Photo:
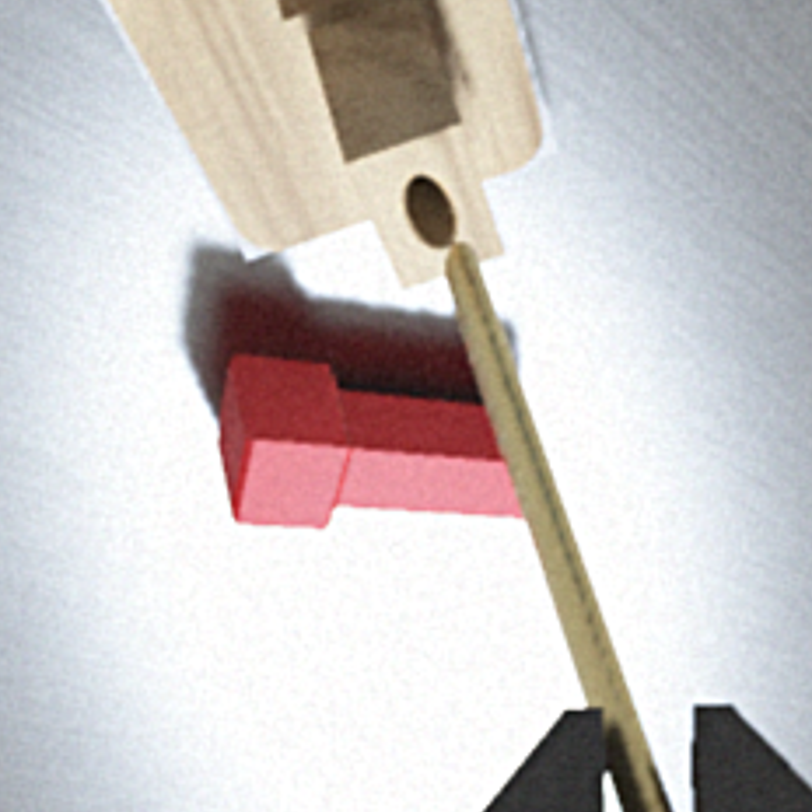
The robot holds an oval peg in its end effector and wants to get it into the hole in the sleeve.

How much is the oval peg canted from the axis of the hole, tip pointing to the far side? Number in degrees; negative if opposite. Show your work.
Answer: Tip at (462,273)
50 mm back along its center line: (573,598)
If it were straight, that would be at (577,617)
The difference has a component of 18.5 px to the near side
At about 6.31 px/mm, that's 18.5 / 6.31 = 2.9 mm
Its rear end leans asin(2.9 / 50) = 3° that way, so its tip points to the far side
So: 3
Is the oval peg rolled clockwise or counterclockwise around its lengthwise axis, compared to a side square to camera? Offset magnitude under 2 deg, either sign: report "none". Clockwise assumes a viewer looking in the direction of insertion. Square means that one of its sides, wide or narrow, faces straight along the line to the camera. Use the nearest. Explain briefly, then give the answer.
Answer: Across its tip, its midline runs from (449,275) to (476,271)
Square to the camera, that would run from (449,277) to (475,269)
So it's rolled about 9° clockwise
So: Clockwise
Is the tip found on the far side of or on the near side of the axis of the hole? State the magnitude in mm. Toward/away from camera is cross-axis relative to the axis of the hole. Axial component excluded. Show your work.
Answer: Tip at (462,273), hole at (430,212)
Gap along the axis ≈ 10.3 mm
Pushed straight in, it lands at (443,214)
Its miss has a component of 5.7 px to the far side
Scale that way ≈ 7.53 px/mm
Offset = 5.7 / 7.53 = 0.8 mm
So: Far side, 0.8 mm
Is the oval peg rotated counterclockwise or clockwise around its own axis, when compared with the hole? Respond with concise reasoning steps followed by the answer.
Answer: Across its tip, its midline runs from (449,275) to (476,271)
Matched to the hole, that would run from (450,278) to (475,269)
So it's rolled about 11° clockwise
So: Clockwise
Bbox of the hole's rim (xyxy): [405, 176, 455, 247]
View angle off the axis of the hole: 38 deg
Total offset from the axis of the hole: 1.5 mm
